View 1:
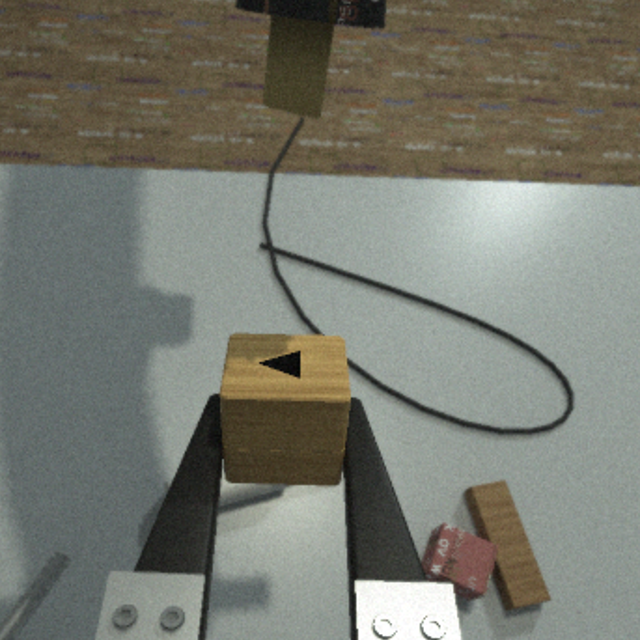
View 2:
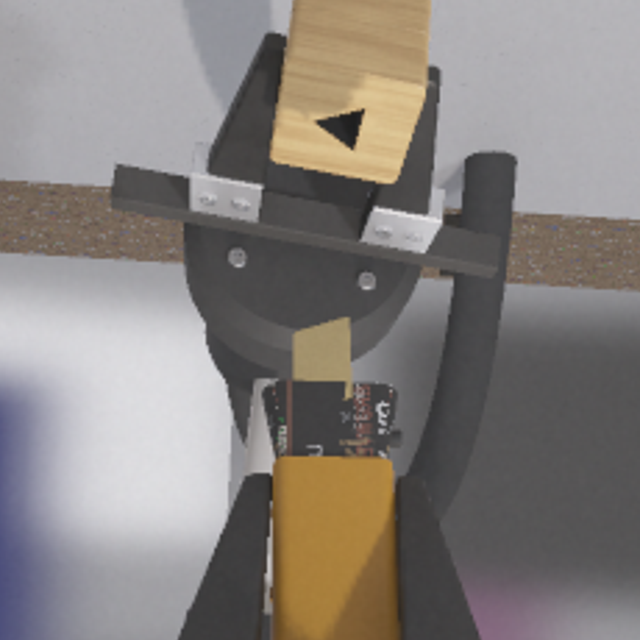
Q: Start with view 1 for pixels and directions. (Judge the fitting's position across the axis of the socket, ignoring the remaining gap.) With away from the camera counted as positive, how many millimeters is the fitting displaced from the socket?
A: 2 mm

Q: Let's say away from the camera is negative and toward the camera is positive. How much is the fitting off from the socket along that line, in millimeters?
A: -2 mm

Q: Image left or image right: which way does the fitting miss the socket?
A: Image right

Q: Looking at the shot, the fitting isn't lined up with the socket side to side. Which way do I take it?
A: Left

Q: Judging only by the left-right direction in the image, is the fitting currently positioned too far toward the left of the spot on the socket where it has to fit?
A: No

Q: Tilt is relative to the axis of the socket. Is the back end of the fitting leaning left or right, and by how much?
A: Right, 6.1°
